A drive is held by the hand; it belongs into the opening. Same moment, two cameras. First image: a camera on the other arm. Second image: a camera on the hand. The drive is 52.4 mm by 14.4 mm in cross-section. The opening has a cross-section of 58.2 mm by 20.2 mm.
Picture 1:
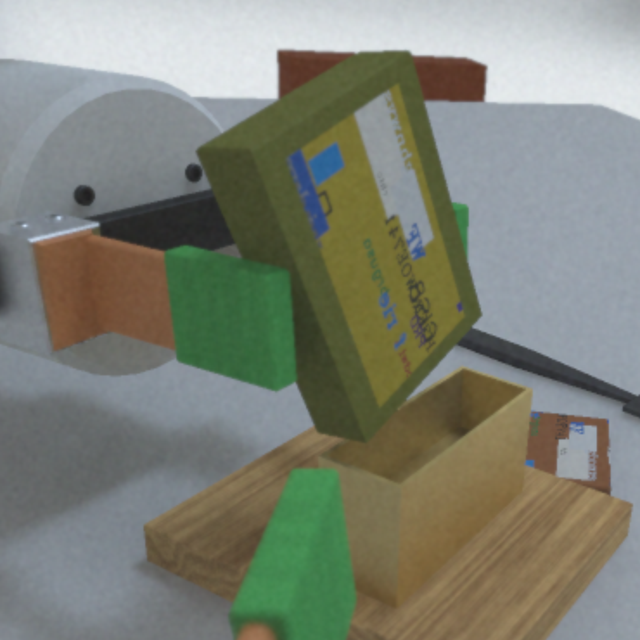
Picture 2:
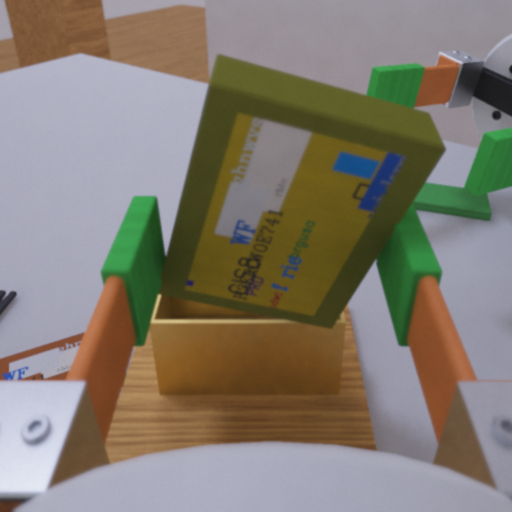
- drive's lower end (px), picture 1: [405, 372]
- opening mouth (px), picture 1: [435, 419]
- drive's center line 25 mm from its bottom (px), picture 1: [376, 286]
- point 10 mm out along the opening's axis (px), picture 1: [437, 383]
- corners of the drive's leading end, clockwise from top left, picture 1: [438, 313], [479, 318], [367, 443], [321, 433]
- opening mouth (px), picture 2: [248, 296]
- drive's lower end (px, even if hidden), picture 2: [247, 292]
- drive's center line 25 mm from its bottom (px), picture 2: [271, 237]
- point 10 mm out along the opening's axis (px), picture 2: [248, 272]
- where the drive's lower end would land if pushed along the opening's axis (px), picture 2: [248, 317]
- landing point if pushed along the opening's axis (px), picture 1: [404, 408]

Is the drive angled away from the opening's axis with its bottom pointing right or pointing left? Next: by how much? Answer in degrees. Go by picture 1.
17 deg right

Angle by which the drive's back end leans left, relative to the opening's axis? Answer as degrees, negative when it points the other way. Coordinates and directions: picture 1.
17

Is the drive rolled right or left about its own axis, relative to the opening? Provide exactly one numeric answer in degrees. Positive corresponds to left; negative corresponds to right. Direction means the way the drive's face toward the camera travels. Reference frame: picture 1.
0

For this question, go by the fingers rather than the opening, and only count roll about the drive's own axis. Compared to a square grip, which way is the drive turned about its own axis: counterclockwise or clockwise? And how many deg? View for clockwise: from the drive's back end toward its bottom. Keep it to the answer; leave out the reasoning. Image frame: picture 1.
1 deg clockwise

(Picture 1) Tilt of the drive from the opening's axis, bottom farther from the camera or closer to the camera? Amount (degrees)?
9 deg farther

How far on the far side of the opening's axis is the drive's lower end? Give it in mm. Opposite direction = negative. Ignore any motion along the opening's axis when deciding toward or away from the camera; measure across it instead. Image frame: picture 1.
5

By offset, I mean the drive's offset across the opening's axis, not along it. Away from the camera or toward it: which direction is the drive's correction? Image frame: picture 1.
Toward the camera.

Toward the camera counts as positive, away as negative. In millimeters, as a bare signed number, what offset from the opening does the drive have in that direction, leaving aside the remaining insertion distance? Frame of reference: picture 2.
9
